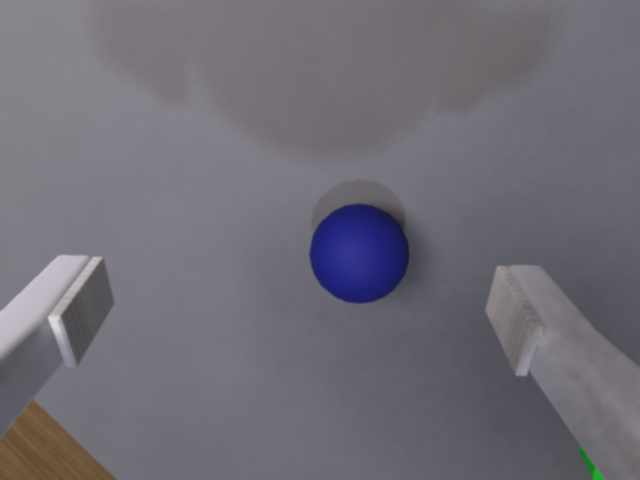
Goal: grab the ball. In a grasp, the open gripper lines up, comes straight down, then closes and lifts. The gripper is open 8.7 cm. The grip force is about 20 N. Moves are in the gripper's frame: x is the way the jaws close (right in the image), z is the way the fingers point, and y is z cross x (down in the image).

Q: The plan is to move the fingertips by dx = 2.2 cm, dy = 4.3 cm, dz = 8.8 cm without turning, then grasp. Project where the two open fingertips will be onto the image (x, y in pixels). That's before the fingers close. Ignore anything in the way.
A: [256, 243] and [455, 247]

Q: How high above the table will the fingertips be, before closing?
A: 0.9 cm

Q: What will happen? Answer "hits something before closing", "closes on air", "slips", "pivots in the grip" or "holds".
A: holds
